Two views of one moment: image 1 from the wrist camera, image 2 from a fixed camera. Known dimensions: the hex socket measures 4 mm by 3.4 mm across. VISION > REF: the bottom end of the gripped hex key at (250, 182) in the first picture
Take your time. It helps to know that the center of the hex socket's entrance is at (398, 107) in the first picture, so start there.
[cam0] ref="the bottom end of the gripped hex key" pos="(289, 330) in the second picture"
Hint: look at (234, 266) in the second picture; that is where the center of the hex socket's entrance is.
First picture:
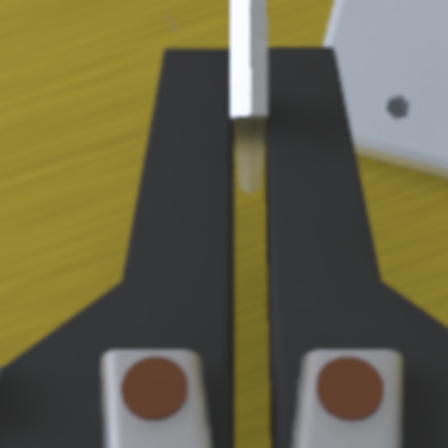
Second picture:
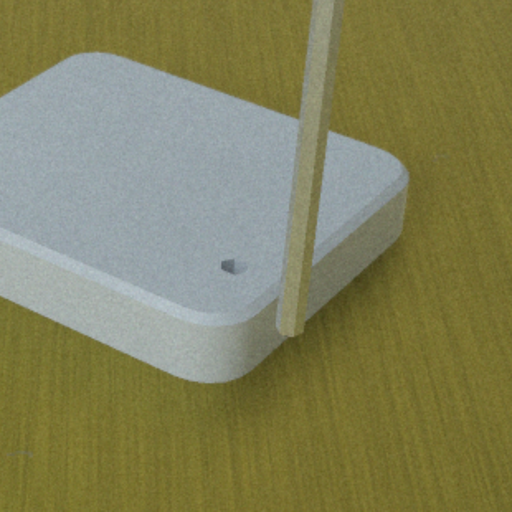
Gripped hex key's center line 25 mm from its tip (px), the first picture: (250, 163)
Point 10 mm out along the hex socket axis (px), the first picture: (407, 96)
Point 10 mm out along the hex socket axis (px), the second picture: (241, 201)
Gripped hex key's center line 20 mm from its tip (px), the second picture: (306, 183)
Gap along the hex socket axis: 8.0 mm
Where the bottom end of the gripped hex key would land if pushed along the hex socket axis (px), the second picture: (282, 385)
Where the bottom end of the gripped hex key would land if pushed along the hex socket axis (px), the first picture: (250, 187)

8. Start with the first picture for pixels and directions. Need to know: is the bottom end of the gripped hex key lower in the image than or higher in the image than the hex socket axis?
Lower

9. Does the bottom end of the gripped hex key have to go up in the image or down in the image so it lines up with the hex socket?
Up

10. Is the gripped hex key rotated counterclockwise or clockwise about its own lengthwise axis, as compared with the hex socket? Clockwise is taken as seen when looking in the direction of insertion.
Counterclockwise

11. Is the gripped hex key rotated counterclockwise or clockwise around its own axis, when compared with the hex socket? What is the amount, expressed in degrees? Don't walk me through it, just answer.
16° counterclockwise

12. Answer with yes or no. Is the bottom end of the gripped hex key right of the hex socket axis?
No

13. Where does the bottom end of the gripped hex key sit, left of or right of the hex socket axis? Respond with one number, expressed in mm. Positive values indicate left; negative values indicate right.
22.7

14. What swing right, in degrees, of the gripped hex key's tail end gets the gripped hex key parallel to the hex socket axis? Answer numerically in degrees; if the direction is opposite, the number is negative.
0

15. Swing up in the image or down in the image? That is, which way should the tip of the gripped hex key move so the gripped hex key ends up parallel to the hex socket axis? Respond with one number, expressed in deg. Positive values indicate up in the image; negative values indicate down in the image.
0
